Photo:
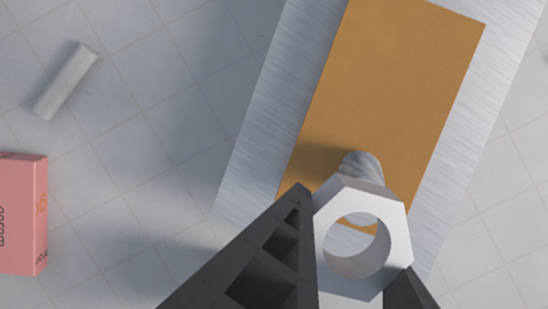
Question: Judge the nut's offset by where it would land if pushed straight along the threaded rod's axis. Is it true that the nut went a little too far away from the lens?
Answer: No
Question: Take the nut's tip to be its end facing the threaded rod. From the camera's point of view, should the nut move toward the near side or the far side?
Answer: Toward the far side.
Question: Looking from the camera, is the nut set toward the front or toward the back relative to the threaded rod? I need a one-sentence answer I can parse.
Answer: It is set toward the front.
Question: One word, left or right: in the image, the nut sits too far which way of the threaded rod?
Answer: left
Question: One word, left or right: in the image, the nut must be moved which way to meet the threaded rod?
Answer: right
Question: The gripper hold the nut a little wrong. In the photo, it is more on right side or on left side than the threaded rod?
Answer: Left side
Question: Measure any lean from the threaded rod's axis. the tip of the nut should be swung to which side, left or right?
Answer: right
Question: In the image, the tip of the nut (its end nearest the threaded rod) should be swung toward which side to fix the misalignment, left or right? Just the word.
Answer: right
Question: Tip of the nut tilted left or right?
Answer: Left
